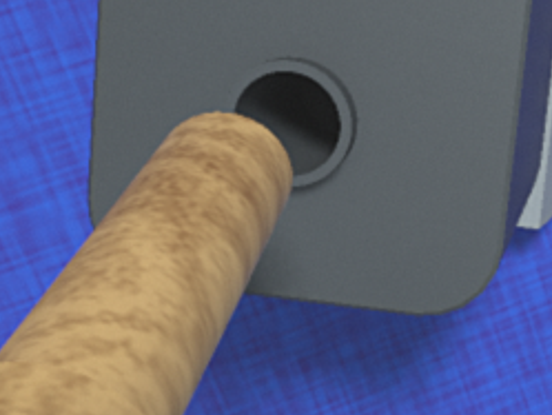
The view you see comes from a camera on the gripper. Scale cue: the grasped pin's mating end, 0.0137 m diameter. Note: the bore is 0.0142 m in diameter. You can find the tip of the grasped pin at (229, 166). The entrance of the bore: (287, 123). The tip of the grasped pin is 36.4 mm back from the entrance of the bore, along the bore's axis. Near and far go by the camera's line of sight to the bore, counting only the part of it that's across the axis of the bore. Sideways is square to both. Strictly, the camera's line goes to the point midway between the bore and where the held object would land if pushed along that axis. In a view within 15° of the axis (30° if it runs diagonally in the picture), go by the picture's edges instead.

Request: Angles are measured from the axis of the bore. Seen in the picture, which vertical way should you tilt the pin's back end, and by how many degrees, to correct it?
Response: Up, 12°

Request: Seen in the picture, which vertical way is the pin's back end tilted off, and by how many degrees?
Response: Down, 12°

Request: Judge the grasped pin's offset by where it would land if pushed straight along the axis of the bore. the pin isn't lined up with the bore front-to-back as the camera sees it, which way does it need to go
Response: back, away from the camera

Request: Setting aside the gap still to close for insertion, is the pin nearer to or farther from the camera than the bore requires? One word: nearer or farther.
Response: nearer
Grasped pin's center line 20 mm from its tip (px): (179, 248)
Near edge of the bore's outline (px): (332, 97)
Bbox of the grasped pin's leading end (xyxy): [182, 123, 276, 208]
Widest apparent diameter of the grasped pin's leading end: 96 px
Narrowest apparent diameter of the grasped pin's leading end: 82 px
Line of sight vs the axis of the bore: 18°
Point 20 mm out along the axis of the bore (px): (241, 149)
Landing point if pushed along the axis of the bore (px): (315, 116)
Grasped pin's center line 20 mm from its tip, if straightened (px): (161, 207)
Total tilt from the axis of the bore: 12°
